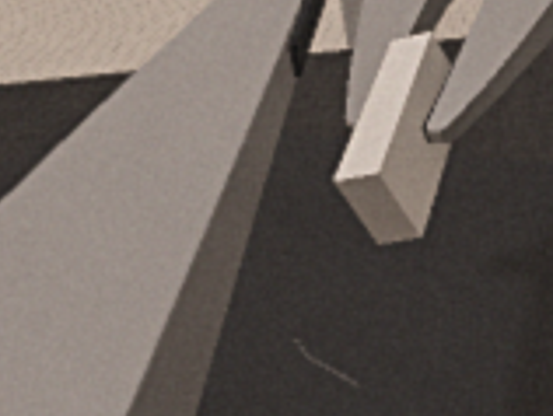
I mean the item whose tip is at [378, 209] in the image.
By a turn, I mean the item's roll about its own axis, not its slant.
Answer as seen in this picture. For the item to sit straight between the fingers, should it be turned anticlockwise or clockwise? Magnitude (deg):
11.3° clockwise
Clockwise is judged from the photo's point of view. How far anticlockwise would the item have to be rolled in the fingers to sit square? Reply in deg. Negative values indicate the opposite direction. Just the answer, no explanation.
-11.3
